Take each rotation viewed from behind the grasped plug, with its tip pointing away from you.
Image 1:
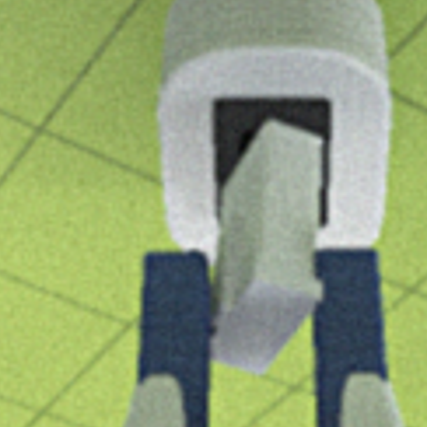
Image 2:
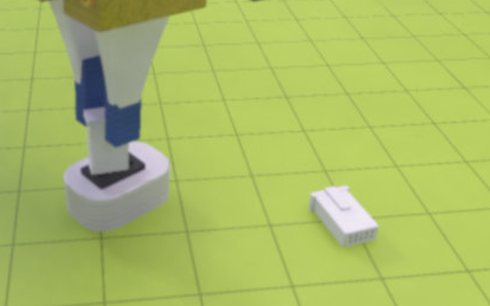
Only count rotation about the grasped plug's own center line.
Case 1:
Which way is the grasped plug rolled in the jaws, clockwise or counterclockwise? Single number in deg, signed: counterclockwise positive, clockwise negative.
-24.1

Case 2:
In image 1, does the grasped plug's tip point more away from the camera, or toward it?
away
